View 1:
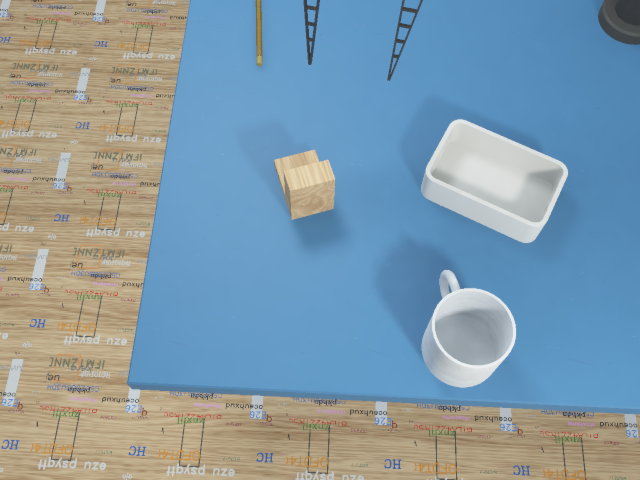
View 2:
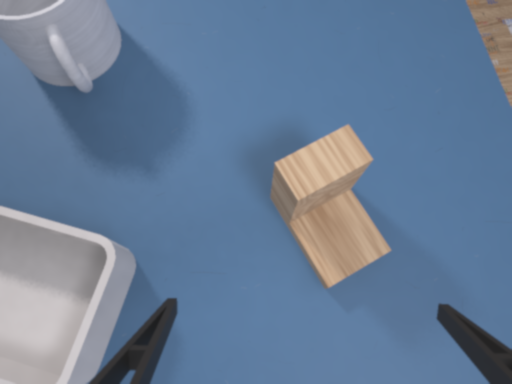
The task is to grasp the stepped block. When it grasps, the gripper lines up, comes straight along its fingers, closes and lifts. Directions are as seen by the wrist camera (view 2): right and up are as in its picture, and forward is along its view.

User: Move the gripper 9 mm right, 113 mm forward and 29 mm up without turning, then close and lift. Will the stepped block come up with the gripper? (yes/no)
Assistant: no

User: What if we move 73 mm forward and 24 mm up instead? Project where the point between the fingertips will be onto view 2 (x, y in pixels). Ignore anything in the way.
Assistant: [288, 221]

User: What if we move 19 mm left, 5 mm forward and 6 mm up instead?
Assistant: [251, 287]

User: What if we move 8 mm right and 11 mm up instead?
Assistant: [331, 275]

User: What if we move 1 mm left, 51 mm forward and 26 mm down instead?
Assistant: [290, 330]

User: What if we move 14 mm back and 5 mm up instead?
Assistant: [313, 305]

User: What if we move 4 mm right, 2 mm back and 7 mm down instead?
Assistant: [320, 331]

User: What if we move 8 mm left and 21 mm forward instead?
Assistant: [278, 291]
